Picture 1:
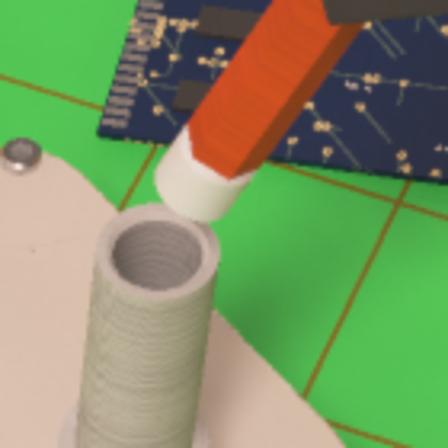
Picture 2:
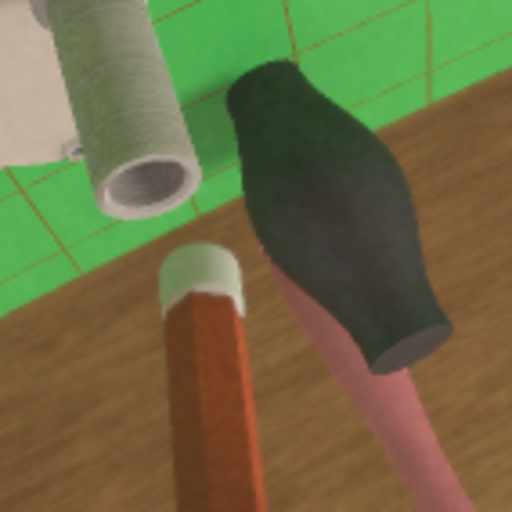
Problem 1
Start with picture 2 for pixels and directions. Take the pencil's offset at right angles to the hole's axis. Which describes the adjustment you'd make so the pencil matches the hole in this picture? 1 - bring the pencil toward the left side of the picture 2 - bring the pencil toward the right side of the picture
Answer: 1
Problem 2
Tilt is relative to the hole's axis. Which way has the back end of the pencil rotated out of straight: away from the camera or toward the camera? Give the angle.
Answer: Toward the camera, 18.2°
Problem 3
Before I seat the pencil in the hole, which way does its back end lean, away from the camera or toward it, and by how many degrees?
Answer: Toward the camera, by 18.2 degrees.
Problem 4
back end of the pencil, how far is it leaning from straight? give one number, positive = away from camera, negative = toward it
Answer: -18.2°
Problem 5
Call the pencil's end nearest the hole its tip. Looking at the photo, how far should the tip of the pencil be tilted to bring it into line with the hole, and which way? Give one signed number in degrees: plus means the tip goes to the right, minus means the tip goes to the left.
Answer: -8.4°
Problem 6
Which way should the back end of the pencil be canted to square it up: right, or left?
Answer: It should be canted right.
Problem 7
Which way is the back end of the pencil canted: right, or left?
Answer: It's canted left.
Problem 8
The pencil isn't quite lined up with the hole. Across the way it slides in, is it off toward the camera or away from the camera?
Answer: toward
